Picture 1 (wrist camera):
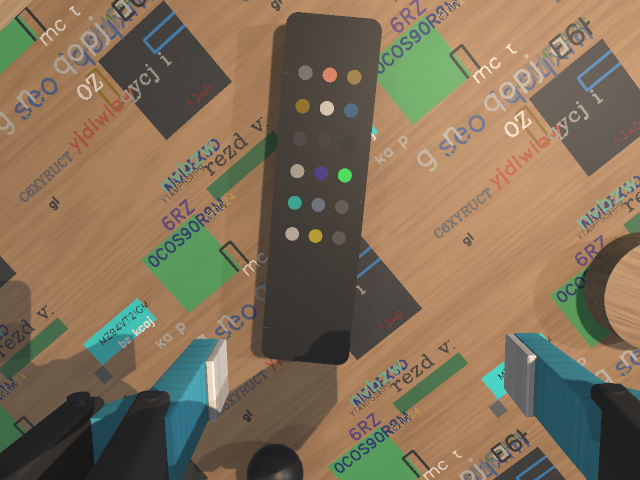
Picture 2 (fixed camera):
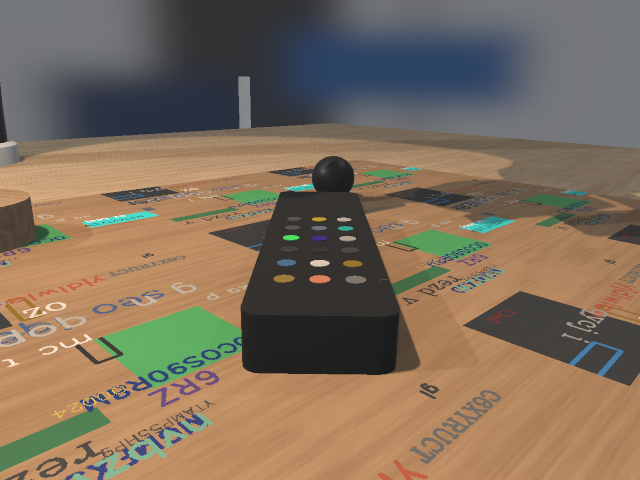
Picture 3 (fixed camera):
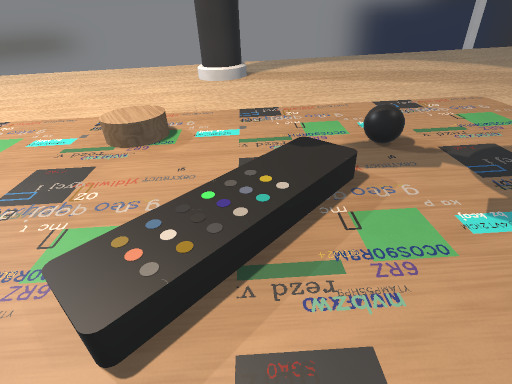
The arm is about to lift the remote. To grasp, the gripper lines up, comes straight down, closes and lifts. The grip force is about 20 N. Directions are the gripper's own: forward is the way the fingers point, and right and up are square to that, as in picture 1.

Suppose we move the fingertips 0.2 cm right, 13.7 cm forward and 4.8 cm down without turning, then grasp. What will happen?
A finger hits the remote on the way in.
